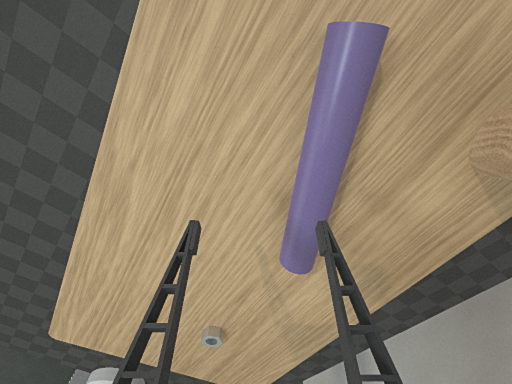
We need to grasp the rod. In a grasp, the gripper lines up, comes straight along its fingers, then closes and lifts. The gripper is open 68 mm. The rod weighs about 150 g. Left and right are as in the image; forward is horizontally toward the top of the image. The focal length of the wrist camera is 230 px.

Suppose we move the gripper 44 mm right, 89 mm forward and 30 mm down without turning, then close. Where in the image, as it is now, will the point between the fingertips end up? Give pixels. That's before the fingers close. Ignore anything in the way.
(346, 46)

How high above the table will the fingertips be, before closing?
41 mm

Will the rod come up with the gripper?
No
